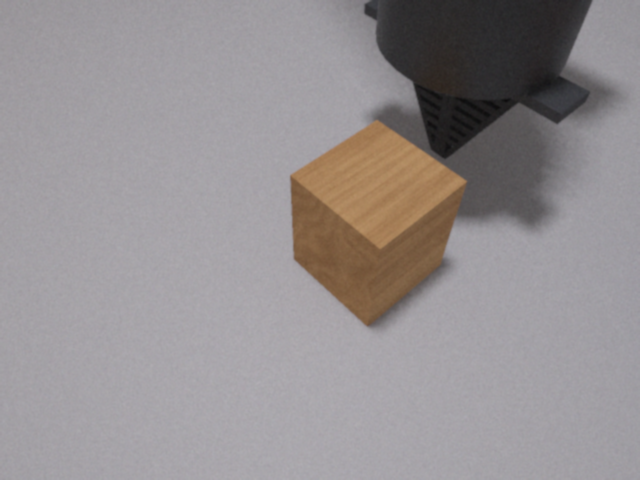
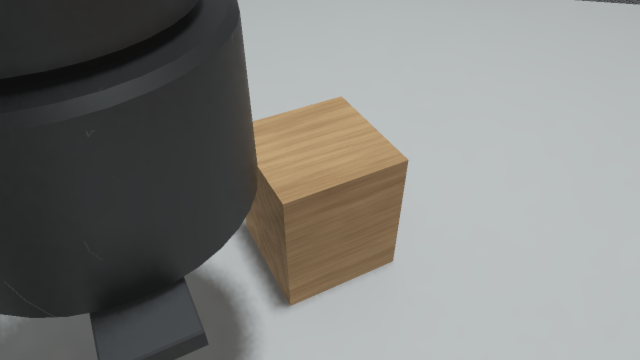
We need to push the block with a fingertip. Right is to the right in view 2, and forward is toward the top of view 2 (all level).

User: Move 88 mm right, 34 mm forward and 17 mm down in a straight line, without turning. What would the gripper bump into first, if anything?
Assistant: The block
